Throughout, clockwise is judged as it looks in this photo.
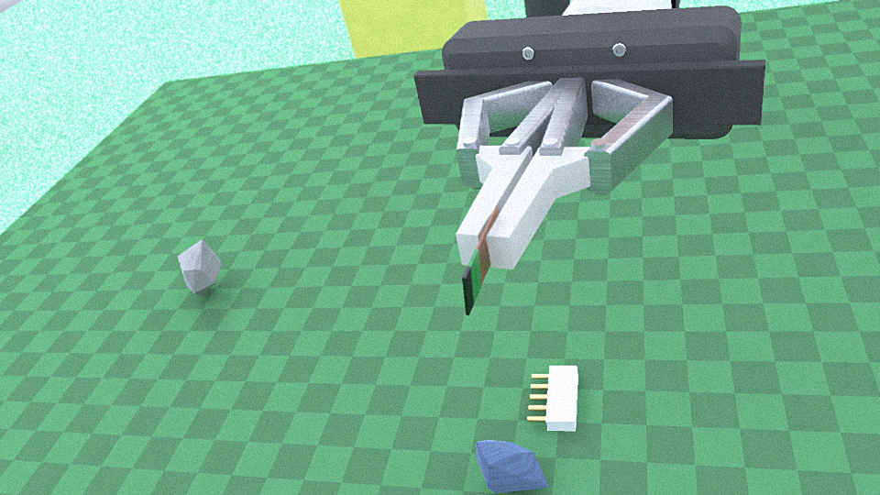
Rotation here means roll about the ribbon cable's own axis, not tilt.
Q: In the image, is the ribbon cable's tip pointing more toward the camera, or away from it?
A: Toward
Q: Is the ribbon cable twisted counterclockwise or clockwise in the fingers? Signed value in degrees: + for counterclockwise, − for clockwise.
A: -10
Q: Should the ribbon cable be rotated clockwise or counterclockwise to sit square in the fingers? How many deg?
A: Counterclockwise, 10 degrees
